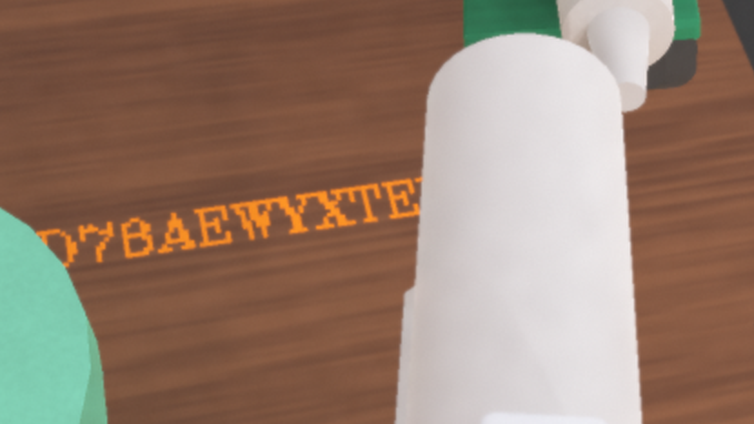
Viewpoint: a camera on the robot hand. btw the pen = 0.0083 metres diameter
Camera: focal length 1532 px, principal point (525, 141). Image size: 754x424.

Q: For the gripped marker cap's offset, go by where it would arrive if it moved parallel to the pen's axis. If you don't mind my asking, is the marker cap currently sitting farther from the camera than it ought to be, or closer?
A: closer
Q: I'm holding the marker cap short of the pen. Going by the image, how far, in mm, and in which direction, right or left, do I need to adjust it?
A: 6.3 mm, right
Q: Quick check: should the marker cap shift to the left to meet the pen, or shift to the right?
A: It should shift to the right.
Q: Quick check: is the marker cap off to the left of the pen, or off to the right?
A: It's off to the left.
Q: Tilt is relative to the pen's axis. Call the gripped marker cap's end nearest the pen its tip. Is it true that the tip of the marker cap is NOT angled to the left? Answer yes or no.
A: yes
